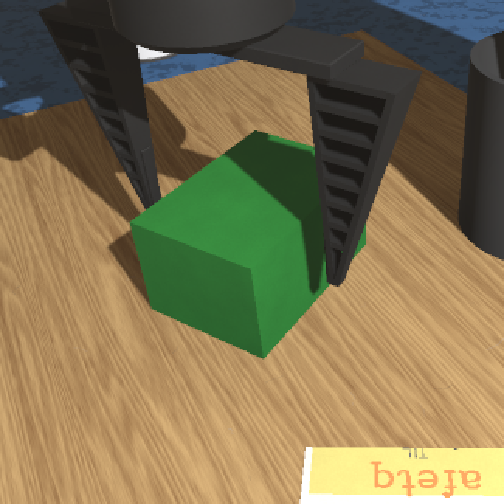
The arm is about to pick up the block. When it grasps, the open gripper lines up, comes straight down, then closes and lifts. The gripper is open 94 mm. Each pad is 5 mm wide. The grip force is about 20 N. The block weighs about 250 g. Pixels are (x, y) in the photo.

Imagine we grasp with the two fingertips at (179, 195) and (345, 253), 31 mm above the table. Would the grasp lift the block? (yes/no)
yes
